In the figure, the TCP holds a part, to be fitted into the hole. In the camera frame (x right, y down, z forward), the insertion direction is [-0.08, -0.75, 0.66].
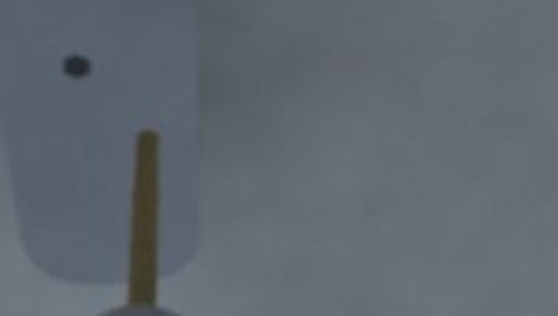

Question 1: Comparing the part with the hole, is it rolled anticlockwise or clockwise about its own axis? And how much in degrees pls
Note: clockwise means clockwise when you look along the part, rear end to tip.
Hard to tell from this view: somewhere between 21° clockwise and 9° anticlockwise. A closer look or another angle would help.
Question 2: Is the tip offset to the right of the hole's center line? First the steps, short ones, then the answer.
Tip at [147, 138], hole at [76, 66]
Gap along the axis ≈ 11.3 mm
Pushed straight in, it lands at [146, 83]
Its miss has a component of 69.3 px to the right
Scale that way ≈ 7.47 px/mm
Offset = 69.3 / 7.47 = 9.3 mm
=> yes
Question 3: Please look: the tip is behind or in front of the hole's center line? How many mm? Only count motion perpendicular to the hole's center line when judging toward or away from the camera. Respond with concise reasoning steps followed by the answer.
Tip at [147, 138], hole at [76, 66]
Gap along the axis ≈ 11.3 mm
Pushed straight in, it lands at [146, 83]
Its miss has a component of 16.0 px away from the viewer
Scale that way ≈ 5.95 px/mm
Offset = 16.0 / 5.95 = 2.7 mm
=> behind, 2.7 mm
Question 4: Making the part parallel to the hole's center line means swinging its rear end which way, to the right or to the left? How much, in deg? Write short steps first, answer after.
Tip at [147, 138]
20 mm back along its center line: [143, 242]
If it were straight, that would be at [151, 246]
The difference has a component of 7.1 px to the left
At about 8.29 px/mm, that's 7.1 / 8.29 = 0.9 mm
Its rear end leans asin(0.9 / 20) = 3° that way, so its tip points to the right
=> right, 3°
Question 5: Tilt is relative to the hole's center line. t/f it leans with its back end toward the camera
true
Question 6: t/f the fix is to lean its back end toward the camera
false
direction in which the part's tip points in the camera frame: [-0.04, -0.73, 0.68]
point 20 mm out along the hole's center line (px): [74, 166]
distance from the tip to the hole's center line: 9.7 mm
